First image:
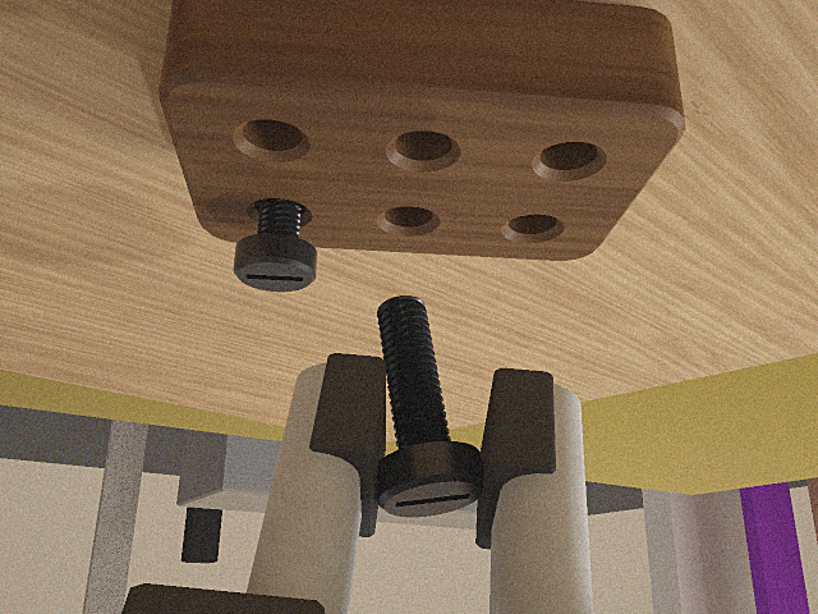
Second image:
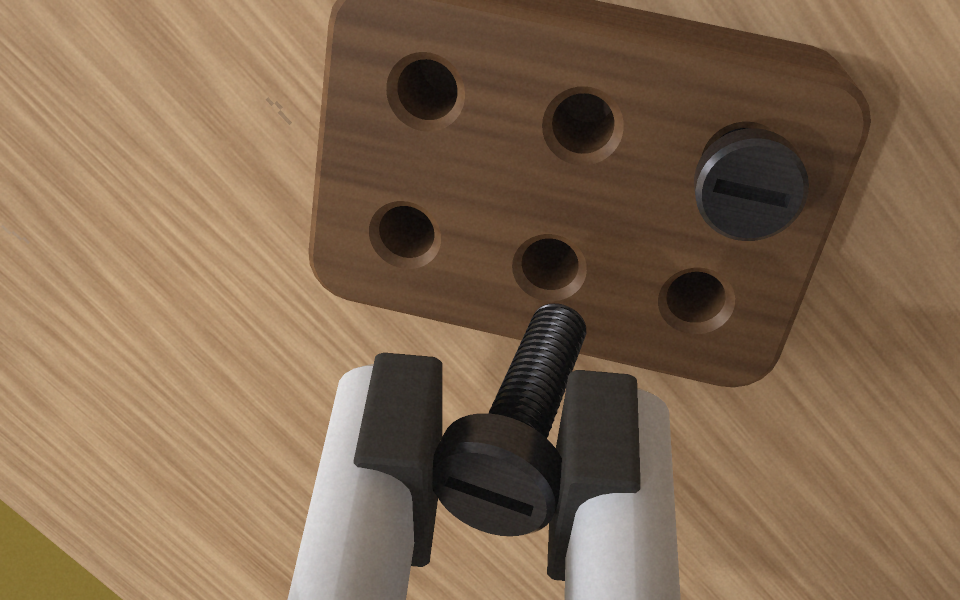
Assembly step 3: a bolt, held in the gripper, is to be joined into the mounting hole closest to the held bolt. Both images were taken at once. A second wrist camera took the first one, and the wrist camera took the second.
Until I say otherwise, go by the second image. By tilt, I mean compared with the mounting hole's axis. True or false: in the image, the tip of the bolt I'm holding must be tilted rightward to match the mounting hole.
False

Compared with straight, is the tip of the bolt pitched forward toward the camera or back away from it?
The tip is pitched forward toward the camera.

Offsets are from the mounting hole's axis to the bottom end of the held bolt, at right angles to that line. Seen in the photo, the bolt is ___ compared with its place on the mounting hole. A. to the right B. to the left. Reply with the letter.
A

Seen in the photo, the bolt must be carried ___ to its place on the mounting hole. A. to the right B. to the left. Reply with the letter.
B

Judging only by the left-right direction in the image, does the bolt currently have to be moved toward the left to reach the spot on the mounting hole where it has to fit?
Yes

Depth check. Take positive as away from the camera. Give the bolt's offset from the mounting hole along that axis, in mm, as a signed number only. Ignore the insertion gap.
-5
